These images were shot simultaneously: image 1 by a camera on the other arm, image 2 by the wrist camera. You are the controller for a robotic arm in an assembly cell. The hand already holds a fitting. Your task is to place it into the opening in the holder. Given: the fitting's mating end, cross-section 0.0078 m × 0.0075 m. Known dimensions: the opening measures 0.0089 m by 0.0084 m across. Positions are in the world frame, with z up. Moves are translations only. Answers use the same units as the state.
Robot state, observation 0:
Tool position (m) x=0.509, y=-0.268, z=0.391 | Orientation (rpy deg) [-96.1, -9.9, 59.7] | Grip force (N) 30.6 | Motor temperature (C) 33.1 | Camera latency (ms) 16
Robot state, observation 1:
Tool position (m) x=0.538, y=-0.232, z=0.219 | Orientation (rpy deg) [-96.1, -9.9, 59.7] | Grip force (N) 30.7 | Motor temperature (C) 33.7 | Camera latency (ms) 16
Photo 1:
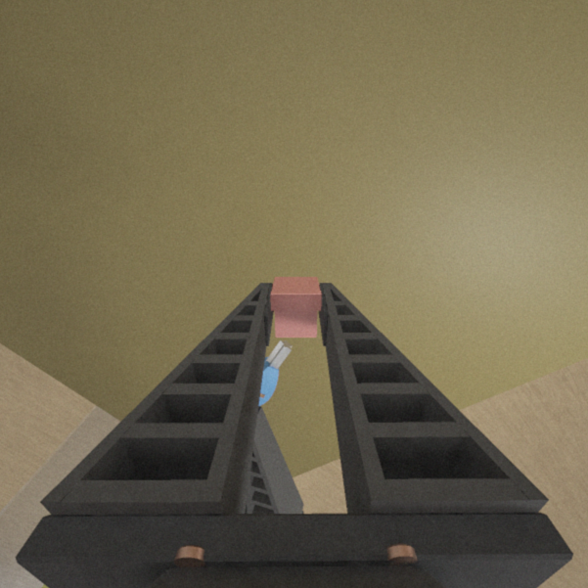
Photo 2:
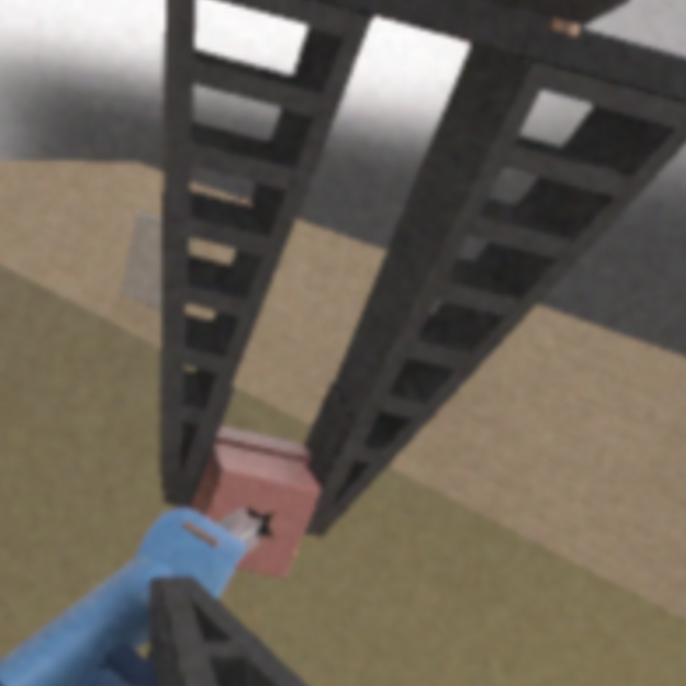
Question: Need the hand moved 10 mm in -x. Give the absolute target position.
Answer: x=0.528, y=-0.232, z=0.219
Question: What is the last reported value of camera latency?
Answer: 16 ms
